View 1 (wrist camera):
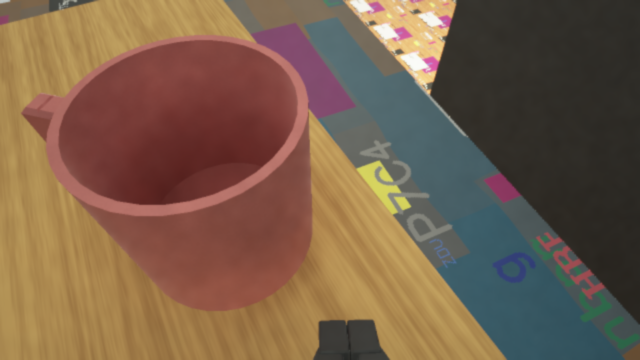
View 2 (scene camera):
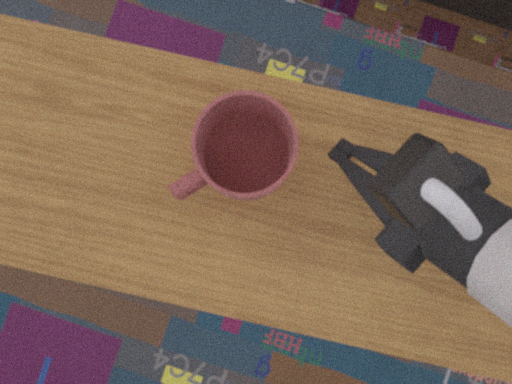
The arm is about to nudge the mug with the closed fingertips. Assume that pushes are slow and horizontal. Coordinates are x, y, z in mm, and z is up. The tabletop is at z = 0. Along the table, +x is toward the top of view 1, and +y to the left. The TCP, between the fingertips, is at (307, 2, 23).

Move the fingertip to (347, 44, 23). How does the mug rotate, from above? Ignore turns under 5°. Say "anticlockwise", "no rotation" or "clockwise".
no rotation

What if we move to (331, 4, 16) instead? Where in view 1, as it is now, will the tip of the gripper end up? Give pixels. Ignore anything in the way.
(339, 273)

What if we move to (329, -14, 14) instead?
(381, 280)

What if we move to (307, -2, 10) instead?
(355, 337)

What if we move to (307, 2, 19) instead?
(347, 330)
